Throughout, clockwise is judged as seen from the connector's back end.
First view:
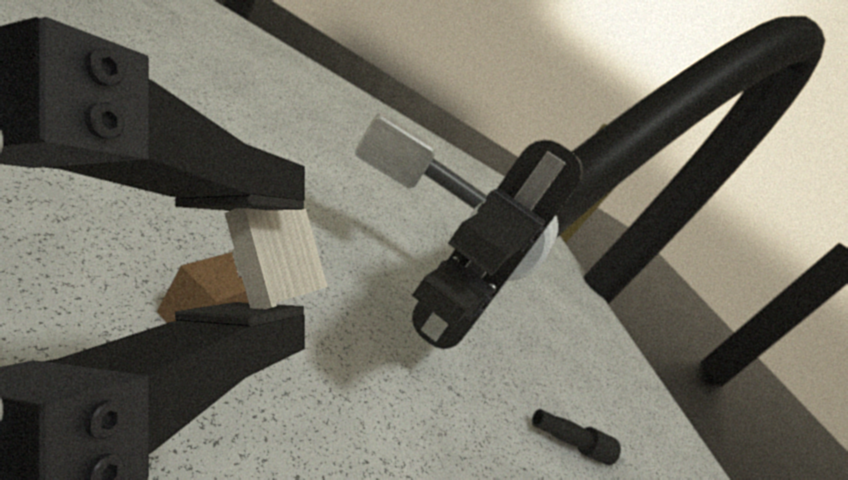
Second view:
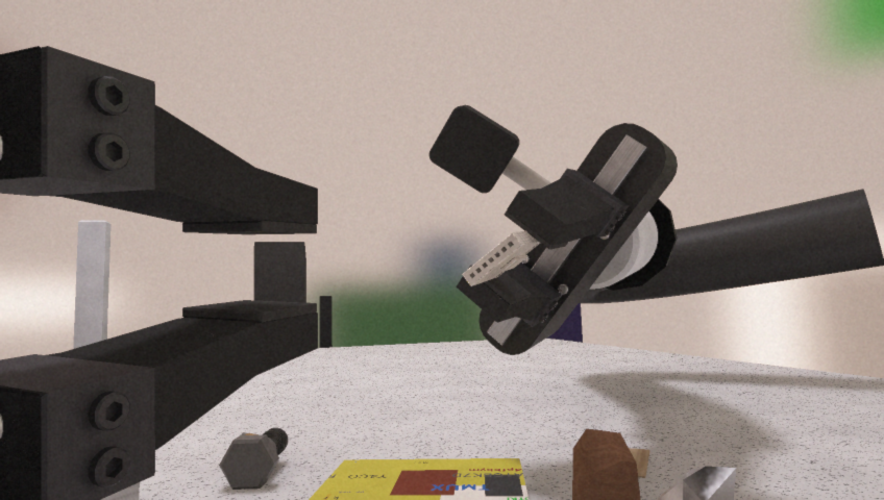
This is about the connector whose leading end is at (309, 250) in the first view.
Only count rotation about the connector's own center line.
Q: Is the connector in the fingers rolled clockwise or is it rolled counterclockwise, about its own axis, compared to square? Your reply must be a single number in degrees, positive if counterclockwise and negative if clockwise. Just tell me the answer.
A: 16
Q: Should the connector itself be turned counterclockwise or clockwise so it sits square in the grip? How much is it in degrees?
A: Clockwise, 16 deg
